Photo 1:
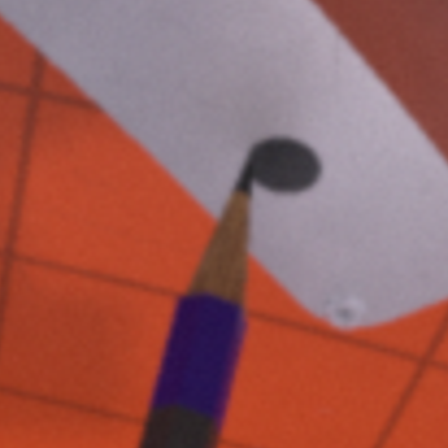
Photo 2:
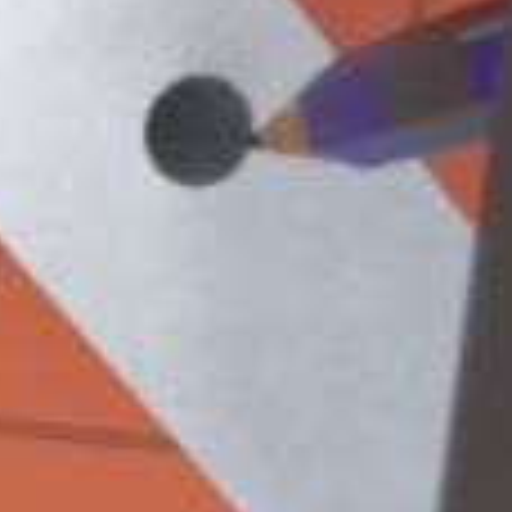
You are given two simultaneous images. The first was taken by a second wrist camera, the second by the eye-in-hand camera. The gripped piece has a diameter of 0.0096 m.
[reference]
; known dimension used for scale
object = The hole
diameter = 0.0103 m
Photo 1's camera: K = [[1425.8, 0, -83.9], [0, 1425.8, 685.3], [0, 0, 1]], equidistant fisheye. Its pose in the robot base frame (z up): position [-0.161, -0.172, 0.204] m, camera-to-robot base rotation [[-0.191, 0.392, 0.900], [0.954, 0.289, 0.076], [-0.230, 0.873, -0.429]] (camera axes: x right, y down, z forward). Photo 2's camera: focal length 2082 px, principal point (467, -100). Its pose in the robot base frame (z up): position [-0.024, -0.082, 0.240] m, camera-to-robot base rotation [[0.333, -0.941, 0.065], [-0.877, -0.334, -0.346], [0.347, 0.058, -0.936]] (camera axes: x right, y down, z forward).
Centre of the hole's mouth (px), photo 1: (283, 166)
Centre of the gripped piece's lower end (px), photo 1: (248, 162)
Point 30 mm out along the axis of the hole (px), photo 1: (265, 328)
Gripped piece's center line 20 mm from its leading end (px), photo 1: (217, 290)
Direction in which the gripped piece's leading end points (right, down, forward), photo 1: [0.29, -0.95, 0.15]
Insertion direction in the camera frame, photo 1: [0.23, -0.87, 0.43]
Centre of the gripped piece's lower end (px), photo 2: (252, 143)
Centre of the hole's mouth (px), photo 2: (199, 130)
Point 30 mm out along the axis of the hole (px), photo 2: (288, 194)
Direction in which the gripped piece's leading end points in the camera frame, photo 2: [-0.44, 0.21, 0.87]
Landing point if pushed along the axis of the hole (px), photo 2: (248, 140)
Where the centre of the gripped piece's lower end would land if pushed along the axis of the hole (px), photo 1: (249, 156)
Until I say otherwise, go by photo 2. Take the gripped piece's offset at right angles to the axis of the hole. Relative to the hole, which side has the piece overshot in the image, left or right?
Right
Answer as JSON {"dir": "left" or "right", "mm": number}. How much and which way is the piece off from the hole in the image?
{"dir": "right", "mm": 5}
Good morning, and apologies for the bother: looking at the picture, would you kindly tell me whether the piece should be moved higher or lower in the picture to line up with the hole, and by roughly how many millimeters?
Higher, by 1 mm
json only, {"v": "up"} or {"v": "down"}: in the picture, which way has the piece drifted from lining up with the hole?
{"v": "down"}
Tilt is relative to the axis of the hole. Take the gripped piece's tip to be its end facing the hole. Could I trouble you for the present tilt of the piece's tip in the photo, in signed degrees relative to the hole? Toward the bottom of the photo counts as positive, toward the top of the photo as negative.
+15°
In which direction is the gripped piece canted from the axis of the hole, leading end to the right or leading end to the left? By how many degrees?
6° left
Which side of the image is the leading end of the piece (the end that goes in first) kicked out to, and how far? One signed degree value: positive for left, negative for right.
6°
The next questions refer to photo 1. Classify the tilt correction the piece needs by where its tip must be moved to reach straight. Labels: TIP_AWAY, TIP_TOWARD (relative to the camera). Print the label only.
TIP_AWAY
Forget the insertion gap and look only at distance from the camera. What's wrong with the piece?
Too close to the camera.
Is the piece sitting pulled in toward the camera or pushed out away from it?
Pulled in toward the camera, 1 mm.
